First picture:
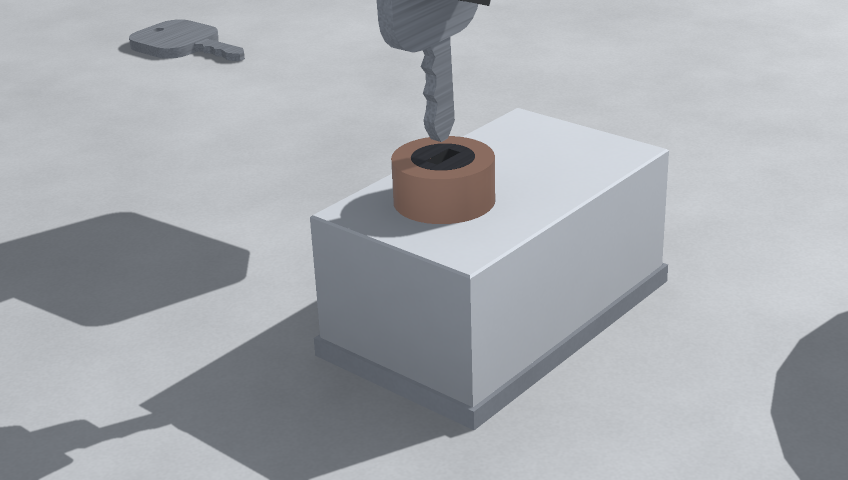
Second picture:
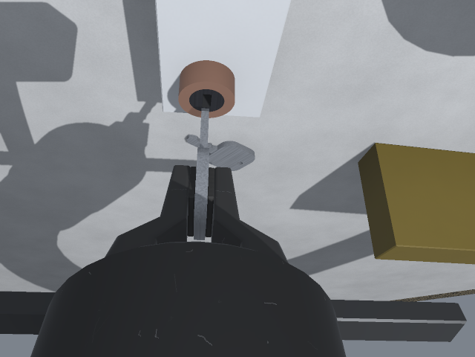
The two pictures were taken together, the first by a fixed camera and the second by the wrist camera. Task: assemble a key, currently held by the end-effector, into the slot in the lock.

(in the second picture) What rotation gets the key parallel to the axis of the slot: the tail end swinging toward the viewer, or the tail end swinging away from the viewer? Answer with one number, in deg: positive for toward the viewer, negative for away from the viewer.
1

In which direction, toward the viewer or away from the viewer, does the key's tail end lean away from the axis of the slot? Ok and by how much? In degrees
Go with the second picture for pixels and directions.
Away, 1°

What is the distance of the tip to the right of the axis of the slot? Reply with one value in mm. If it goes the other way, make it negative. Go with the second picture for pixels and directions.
-0.5

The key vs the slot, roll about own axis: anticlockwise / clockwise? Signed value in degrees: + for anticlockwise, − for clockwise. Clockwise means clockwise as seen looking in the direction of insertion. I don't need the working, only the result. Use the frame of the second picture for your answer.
1

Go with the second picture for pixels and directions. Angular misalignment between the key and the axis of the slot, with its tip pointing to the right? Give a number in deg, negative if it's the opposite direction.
1
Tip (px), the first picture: (439, 138)
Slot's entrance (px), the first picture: (442, 156)
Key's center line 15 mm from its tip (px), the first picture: (435, 68)
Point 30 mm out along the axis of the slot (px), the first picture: (438, 14)
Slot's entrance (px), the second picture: (206, 100)
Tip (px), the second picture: (205, 110)
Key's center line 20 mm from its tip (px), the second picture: (203, 157)
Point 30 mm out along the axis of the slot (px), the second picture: (205, 171)
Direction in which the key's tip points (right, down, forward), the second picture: [0.01, -0.89, 0.46]
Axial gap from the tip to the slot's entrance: 4.0 mm
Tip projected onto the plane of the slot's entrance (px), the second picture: (205, 101)
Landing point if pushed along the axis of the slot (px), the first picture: (440, 156)
